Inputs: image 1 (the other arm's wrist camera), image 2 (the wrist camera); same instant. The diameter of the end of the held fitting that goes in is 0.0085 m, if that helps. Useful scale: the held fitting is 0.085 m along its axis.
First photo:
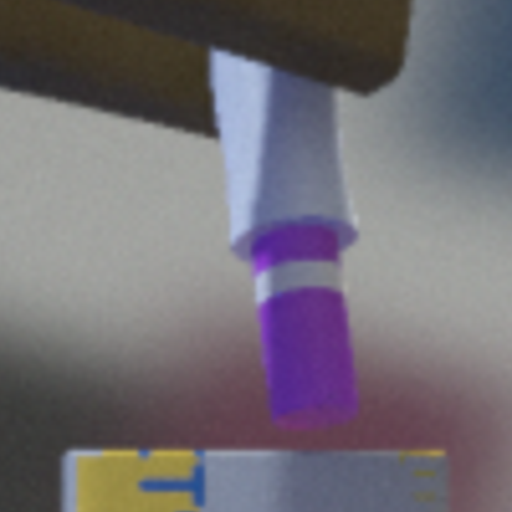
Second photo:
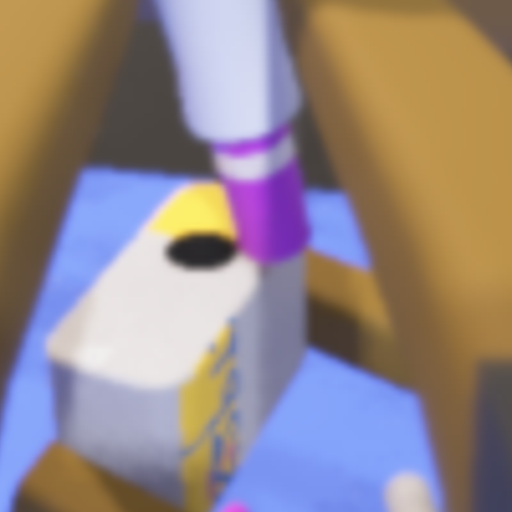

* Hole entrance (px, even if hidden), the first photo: [304, 457]
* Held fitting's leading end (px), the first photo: [315, 417]
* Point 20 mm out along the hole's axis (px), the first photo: [304, 258]
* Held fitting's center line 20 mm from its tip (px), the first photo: [291, 218]
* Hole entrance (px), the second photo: [201, 250]
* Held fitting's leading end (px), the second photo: [276, 241]
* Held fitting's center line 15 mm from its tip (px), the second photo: [248, 128]
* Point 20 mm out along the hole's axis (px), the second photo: [195, 94]
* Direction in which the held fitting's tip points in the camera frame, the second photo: [0.23, 0.89, 0.40]
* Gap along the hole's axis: 3 mm
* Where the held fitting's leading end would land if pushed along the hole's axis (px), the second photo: [276, 263]
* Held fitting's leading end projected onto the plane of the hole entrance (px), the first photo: [315, 449]
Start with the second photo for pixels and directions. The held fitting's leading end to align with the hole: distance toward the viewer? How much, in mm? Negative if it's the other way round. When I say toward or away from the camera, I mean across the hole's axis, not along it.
-3
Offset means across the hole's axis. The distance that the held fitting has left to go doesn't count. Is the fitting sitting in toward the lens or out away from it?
in
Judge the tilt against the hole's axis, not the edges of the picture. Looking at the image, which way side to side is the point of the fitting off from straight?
Right
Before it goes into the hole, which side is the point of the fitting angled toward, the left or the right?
It's angled toward the right.
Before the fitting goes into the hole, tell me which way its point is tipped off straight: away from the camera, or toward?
Away
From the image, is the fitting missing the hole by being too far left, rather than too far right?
No
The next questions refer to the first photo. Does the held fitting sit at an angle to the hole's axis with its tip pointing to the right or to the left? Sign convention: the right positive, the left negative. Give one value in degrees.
7
